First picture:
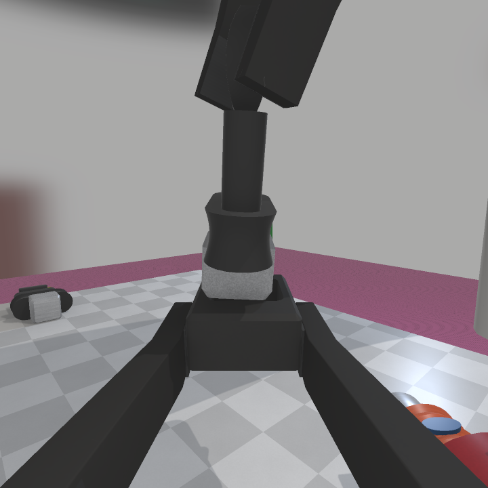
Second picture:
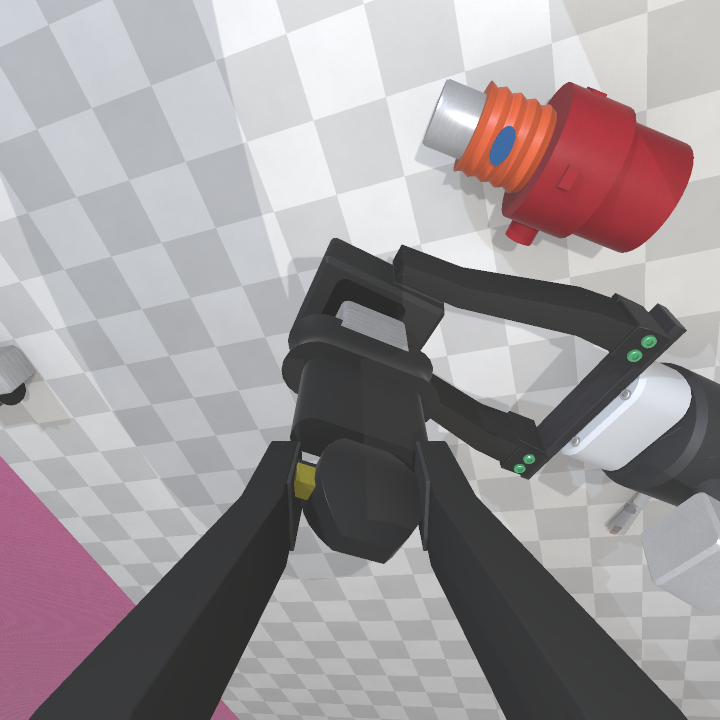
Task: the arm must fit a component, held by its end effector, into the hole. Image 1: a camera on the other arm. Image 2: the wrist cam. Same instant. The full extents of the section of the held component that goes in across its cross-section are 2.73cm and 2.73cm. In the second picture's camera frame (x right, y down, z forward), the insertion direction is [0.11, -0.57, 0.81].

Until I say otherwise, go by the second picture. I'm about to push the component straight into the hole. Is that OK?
Not yet. Tilt the component's rear end 6 deg left, pivoting on its leading end. Move the component 2.1 mm left and 4.4 mm closer to the camera. Then push it straight in.
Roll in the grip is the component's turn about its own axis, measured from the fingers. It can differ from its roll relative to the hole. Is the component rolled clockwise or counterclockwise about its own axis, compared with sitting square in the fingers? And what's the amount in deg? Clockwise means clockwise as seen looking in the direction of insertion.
clockwise, 24 deg
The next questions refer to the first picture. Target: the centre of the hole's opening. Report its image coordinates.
(245, 288)
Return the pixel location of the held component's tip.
(236, 286)
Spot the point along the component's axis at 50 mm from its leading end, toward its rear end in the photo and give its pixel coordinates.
(242, 165)
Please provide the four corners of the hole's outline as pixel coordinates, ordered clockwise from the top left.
(213, 278), (277, 278), (284, 300), (206, 300)
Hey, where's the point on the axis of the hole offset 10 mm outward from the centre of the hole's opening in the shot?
(245, 266)
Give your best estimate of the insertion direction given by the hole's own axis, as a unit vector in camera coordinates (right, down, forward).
[0.00, 0.98, 0.19]
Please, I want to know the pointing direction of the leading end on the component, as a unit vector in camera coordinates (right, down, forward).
[-0.05, 0.96, 0.28]
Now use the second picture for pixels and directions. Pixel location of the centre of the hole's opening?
(359, 321)
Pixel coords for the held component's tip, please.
(361, 333)
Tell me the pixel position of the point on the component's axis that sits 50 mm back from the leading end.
(362, 414)
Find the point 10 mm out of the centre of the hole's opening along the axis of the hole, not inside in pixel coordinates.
(356, 334)
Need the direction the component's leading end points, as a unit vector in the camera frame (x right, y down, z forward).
[0.00, -0.57, 0.82]
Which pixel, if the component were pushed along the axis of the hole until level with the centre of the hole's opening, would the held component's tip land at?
(362, 331)
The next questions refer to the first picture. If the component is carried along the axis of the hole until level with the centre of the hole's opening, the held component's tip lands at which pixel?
(236, 290)
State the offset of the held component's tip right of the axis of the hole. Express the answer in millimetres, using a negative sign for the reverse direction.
-3.7
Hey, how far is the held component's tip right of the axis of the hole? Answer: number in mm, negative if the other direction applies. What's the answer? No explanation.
-3.7
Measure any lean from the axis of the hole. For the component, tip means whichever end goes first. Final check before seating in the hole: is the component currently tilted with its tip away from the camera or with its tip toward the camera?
It is tilted with its tip 6° away from the camera.
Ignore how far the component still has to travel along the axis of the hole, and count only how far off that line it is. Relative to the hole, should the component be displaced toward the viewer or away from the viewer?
Away from the viewer
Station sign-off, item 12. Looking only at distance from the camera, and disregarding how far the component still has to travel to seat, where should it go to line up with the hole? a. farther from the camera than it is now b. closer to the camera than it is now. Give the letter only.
a
